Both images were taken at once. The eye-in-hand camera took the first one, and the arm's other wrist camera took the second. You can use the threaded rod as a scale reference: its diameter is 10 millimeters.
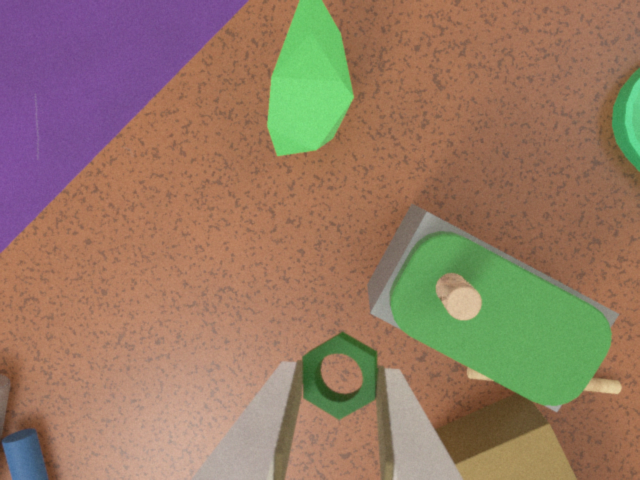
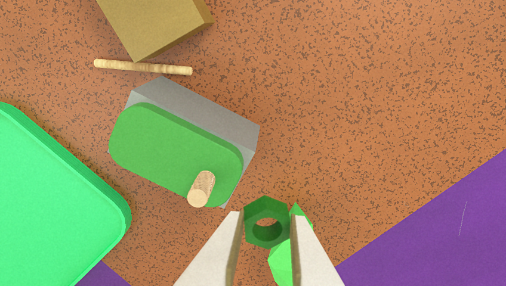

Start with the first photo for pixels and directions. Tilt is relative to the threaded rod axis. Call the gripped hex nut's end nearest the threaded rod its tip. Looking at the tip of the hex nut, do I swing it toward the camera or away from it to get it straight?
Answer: Toward
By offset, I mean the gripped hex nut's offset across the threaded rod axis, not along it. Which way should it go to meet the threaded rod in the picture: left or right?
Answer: Right
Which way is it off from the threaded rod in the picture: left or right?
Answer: Left
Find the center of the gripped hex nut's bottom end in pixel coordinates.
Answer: [343, 370]
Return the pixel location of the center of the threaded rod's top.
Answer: [464, 303]
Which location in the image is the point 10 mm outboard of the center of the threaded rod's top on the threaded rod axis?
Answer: [471, 312]
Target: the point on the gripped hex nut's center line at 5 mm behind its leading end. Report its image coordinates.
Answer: [340, 374]
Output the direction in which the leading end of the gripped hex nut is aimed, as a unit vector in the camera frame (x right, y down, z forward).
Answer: [0.18, 0.00, 0.98]
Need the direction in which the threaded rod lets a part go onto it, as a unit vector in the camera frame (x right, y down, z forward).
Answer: [0.06, -0.14, 0.99]
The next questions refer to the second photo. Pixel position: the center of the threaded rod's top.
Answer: [197, 198]
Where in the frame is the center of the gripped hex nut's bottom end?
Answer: [265, 214]
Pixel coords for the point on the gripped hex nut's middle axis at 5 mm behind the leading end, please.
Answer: [266, 223]
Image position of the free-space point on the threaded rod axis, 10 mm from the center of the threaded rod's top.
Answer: [192, 209]
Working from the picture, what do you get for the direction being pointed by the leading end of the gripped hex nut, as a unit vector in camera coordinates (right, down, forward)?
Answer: [-0.05, -0.45, 0.89]
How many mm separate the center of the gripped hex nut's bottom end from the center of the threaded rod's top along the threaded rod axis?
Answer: 29.9 mm
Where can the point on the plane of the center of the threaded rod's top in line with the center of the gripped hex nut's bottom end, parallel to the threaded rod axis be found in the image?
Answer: [268, 181]
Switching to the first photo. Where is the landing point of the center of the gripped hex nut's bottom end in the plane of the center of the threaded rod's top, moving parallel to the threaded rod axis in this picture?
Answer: [345, 335]
